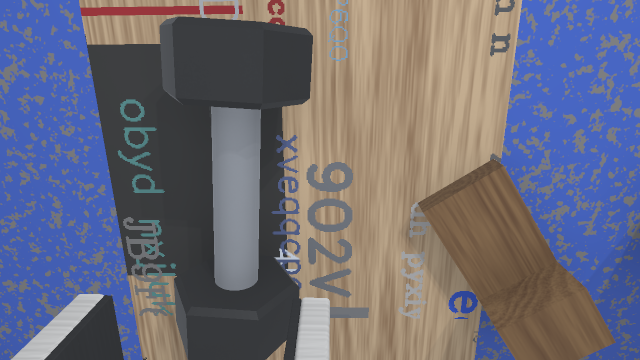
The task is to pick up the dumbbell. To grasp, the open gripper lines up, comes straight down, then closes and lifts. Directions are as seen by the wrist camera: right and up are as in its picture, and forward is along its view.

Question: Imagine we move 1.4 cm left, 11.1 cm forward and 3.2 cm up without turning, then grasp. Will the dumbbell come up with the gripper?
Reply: Yes
